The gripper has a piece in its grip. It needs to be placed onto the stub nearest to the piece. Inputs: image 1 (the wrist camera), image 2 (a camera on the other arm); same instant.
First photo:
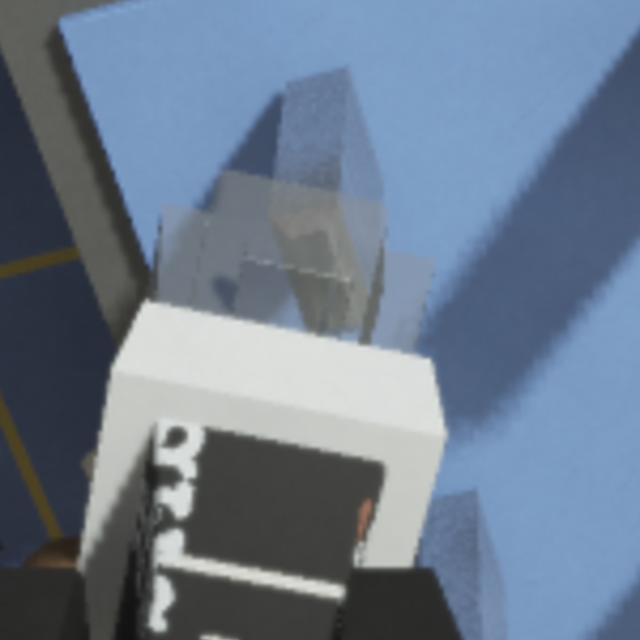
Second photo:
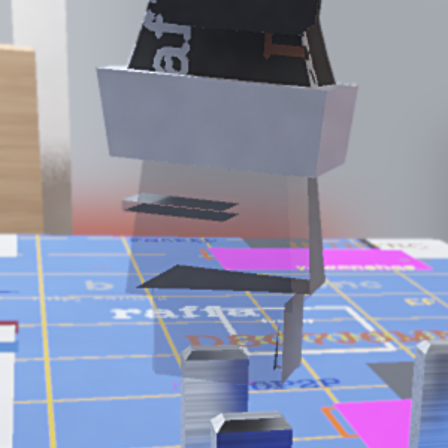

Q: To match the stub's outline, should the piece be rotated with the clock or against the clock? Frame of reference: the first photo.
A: against
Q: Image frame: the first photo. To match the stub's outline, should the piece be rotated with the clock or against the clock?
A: against
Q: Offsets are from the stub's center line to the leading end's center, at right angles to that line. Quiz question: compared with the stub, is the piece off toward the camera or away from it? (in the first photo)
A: Toward it
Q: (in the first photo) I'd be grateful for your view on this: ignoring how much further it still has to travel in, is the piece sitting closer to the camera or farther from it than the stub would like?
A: closer
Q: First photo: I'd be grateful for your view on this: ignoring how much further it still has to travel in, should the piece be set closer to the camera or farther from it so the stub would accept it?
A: farther
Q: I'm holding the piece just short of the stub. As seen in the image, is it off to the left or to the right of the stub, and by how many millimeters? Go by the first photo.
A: To the left, 2.9 mm
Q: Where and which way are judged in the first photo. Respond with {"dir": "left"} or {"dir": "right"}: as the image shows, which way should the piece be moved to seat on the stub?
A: {"dir": "right"}
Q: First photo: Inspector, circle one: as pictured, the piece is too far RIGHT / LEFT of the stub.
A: Left
